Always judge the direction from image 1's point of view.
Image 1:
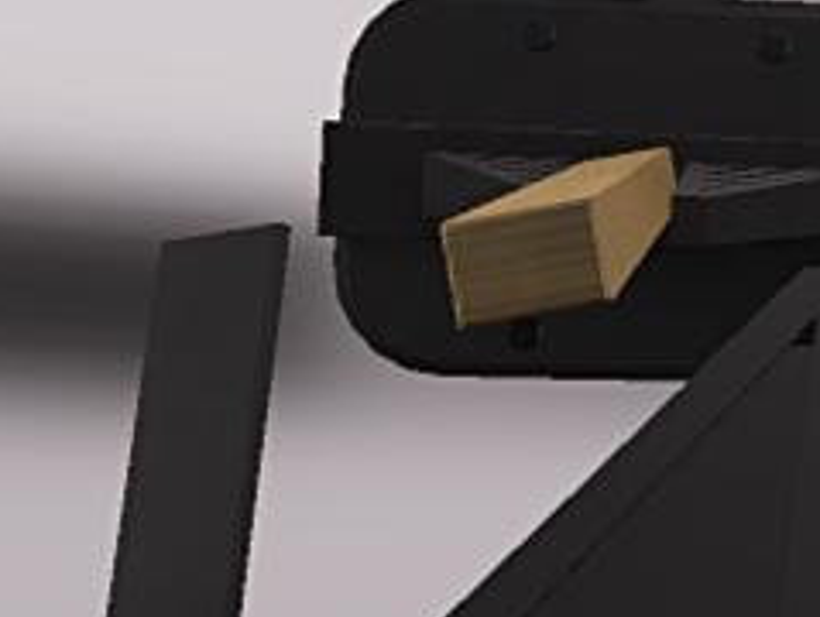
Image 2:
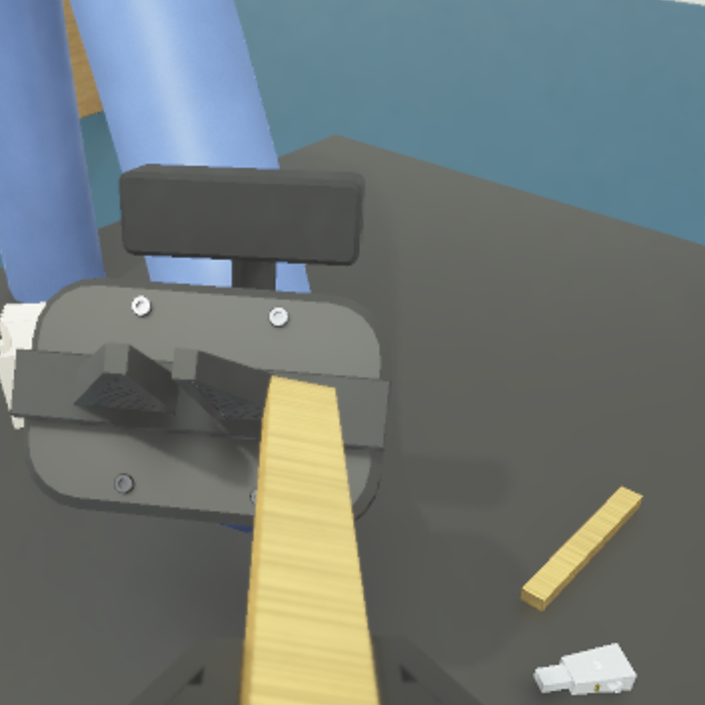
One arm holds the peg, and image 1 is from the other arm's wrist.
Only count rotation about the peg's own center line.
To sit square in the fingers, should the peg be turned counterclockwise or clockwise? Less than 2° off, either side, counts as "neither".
Clockwise
